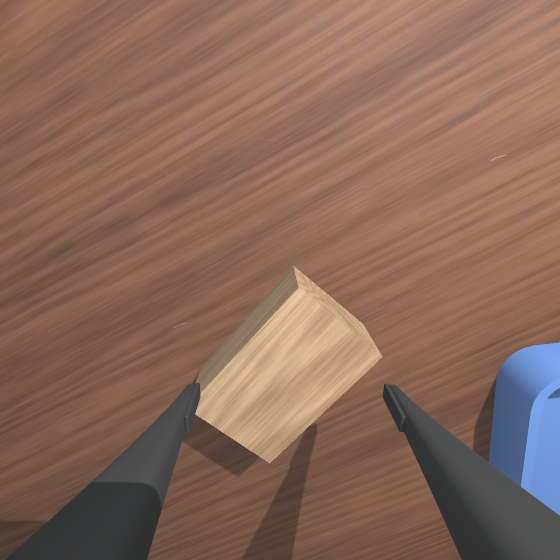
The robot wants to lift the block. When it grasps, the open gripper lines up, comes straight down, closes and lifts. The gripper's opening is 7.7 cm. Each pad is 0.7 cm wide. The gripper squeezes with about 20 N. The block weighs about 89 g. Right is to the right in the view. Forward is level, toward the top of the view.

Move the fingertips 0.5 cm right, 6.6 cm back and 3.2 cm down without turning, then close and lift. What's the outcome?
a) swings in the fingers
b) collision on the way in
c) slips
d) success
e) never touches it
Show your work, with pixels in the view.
Open fingertips: (227, 455) and (363, 454)
Their height above the table: 1.8 cm
Way in: clear.
Between the pads: nothing. They close 0.8 cm to the side of it.
Answer: e
